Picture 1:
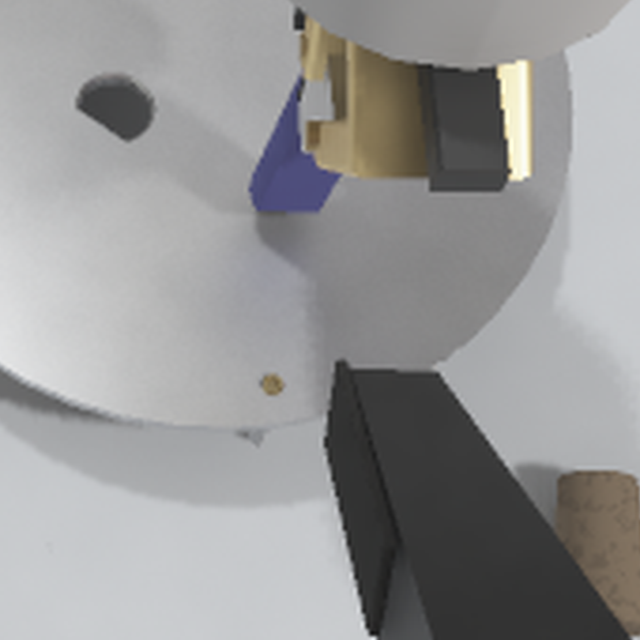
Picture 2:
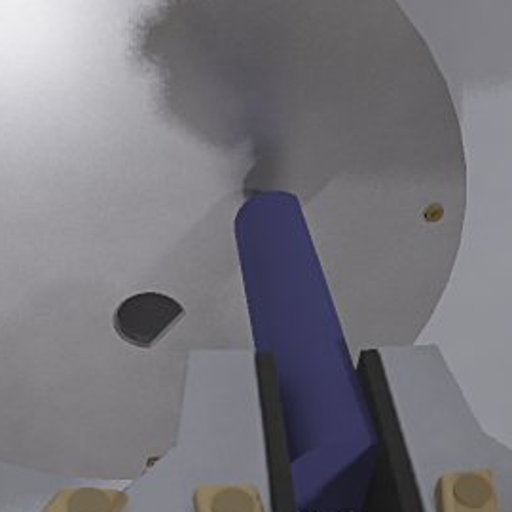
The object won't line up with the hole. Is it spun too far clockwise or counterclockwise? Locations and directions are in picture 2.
It's spun 36° too far counterclockwise.

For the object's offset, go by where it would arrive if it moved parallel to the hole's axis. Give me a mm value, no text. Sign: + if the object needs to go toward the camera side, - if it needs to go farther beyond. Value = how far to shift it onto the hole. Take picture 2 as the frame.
-30.4

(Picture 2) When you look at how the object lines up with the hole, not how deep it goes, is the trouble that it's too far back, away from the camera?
No

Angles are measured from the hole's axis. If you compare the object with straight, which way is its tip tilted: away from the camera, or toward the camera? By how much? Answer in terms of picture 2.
Away from the camera, 3 degrees

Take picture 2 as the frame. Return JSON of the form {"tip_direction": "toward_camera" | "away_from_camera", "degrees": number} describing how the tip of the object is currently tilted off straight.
{"tip_direction": "away_from_camera", "degrees": 3}

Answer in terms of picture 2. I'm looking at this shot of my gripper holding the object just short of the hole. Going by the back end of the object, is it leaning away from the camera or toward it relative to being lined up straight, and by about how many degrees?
Toward the camera, 3°

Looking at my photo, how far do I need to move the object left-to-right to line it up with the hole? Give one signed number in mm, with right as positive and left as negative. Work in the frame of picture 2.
-27.4 mm

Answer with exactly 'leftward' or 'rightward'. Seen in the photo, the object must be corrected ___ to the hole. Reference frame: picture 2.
leftward

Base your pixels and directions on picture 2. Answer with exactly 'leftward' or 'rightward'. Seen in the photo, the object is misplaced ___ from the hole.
rightward
